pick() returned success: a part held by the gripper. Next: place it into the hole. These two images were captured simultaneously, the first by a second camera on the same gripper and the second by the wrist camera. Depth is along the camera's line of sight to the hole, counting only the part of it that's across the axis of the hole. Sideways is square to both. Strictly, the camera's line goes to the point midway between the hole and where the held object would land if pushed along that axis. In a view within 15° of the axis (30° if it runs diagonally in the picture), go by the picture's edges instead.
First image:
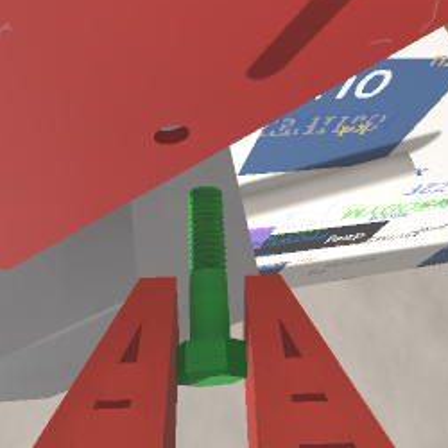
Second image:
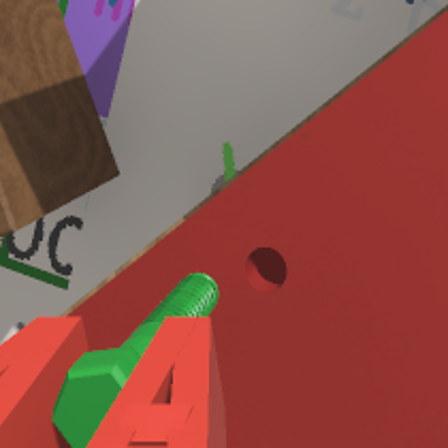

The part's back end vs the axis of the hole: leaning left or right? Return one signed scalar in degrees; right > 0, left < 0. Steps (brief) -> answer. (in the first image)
Tip at (204, 192)
20 mm back along its center line: (211, 359)
If it were straight, that would be at (234, 356)
The difference has a component of 24.0 px left
At about 8.69 px/mm, that's 24.0 / 8.69 = 2.8 mm
Its back end leans asin(2.8 / 20) = 8° that way, so its tip points right
Answer: -8
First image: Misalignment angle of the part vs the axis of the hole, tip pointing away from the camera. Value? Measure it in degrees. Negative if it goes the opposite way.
1
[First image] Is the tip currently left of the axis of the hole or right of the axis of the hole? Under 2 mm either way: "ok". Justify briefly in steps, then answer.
Tip at (204, 192), hole at (171, 135)
Gap along the axis ≈ 9.4 mm
Pushed straight in, it lands at (194, 135)
Its miss has a component of 22.3 px right
Scale that way ≈ 6.57 px/mm
Offset = 22.3 / 6.57 = 3.4 mm
Answer: right
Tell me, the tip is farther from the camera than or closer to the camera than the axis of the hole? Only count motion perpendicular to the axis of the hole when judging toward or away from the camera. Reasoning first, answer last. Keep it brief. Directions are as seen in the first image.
The first image: tip at (204, 192), hole at (171, 135)
The second image: tip at (198, 293), hole at (265, 269)
Let g be the gap along the axis, d the offset away from the first image's camera, and s the offset to the right in the first image
s ≈ 3.4 mm
In the first image it looks 8.8 mm out along the axis: 0.87 g + 0.49 d - 0.01 s = 8.8
In the second image it looks 6.8 mm out along the axis: 0.57 g - 0.53 d + 0.62 s = 6.8
Solving: g = 9.4 mm, d = 1.3 mm
Answer: farther
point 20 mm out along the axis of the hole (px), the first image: (192, 274)
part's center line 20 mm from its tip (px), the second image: (106, 400)
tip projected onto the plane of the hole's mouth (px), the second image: (240, 257)
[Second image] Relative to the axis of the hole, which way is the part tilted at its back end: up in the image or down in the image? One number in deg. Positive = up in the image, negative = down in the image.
-6
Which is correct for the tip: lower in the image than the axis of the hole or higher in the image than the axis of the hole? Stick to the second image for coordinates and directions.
higher
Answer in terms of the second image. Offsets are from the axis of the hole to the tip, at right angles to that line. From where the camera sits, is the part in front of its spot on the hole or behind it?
behind
